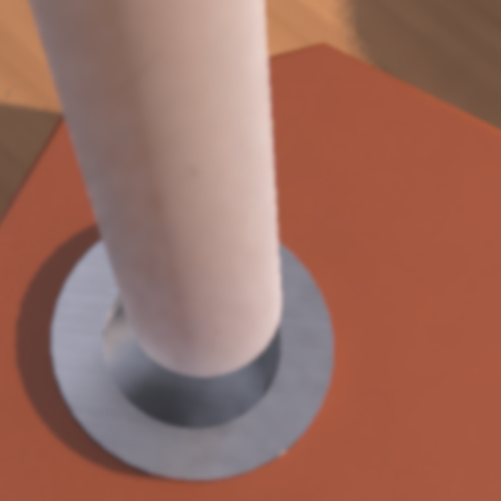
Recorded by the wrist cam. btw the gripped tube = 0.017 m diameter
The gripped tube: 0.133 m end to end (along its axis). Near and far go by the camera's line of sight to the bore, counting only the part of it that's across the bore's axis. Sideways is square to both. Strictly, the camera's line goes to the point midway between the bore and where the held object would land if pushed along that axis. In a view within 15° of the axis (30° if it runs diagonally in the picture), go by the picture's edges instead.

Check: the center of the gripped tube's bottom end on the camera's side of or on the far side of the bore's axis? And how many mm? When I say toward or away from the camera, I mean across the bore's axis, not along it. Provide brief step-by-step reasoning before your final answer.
Bottom at (202, 302), bore at (191, 343)
Gap along the axis ≈ 15.1 mm
Pushed straight in, it lands at (189, 335)
Its miss has a component of 6.1 px away from the camera
Scale that way ≈ 8.16 px/mm
Offset = 6.1 / 8.16 = 0.7 mm
Final answer: far side, 0.7 mm
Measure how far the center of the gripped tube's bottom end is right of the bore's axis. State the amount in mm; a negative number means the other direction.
-0.5
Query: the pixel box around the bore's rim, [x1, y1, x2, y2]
[103, 259, 281, 428]
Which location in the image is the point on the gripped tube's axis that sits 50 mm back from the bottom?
(176, 160)
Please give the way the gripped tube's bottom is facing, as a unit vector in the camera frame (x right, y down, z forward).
[0.26, 0.28, 0.92]
